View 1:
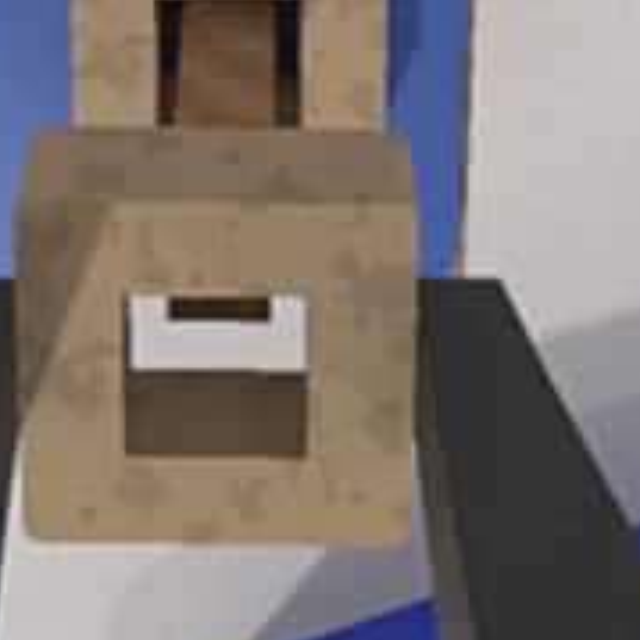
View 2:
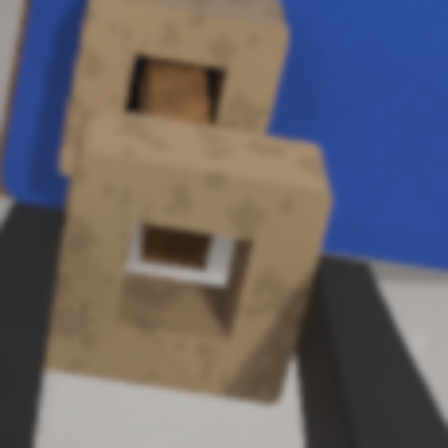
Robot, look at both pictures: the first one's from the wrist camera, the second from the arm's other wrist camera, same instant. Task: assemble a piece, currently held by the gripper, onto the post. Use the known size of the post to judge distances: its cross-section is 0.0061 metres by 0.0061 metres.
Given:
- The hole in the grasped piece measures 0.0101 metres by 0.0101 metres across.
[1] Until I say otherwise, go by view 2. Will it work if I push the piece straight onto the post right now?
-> Yes. It's lined up and straight, so guide it straight on.

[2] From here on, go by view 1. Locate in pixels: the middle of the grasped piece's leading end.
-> (218, 292)

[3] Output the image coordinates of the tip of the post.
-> (218, 276)

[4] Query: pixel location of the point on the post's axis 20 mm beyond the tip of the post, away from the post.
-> (209, 488)

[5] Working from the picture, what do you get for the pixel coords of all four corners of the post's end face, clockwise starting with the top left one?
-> (165, 228), (272, 229), (271, 323), (166, 321)

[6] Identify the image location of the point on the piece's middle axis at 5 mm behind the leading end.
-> (216, 340)

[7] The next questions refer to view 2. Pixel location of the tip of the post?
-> (178, 237)

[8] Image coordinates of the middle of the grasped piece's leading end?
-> (181, 229)

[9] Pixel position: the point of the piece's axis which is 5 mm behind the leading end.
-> (182, 259)

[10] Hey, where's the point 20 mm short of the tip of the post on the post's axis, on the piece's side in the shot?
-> (185, 372)

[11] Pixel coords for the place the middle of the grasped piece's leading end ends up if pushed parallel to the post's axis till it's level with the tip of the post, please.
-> (181, 228)

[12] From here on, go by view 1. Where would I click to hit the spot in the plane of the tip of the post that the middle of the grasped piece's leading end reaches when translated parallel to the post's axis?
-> (218, 291)

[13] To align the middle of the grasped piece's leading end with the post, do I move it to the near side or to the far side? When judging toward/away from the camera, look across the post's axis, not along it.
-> near side
